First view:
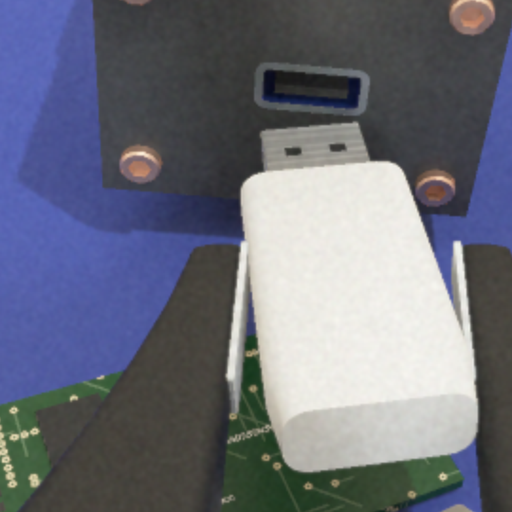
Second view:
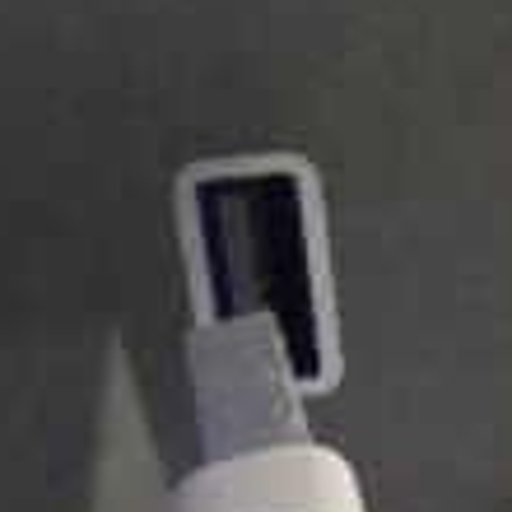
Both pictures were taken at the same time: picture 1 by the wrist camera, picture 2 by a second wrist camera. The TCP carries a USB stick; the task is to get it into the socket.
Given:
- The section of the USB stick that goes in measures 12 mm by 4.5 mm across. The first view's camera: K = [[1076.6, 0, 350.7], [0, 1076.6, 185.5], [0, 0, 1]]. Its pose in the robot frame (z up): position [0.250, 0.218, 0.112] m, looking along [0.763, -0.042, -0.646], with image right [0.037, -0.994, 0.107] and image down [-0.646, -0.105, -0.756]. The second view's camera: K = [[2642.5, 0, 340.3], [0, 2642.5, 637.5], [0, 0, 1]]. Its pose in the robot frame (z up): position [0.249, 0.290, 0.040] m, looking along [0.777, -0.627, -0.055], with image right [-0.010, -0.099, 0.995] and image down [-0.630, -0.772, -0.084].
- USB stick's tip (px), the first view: (310, 141)
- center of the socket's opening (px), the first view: (311, 89)
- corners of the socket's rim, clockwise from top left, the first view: (263, 68), (362, 77), (357, 109), (261, 101)
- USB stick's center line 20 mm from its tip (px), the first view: (333, 235)
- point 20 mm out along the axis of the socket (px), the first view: (307, 189)
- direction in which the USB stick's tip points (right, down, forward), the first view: [-0.15, -0.54, 0.83]
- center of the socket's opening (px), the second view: (260, 281)
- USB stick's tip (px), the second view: (252, 406)
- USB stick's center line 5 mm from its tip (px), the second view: (267, 478)
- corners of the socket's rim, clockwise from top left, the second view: (193, 179), (297, 169), (323, 377), (225, 386)
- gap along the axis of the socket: 11 mm
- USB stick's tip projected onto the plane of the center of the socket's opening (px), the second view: (254, 284)
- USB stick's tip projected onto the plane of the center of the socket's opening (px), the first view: (312, 91)
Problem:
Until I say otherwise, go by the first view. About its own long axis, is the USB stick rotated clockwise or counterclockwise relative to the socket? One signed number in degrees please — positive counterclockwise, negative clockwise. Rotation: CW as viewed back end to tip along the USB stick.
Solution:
6
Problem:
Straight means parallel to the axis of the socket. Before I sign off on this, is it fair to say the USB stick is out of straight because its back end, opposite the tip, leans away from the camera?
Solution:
No
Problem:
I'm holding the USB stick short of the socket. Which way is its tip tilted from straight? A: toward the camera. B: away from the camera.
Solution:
B
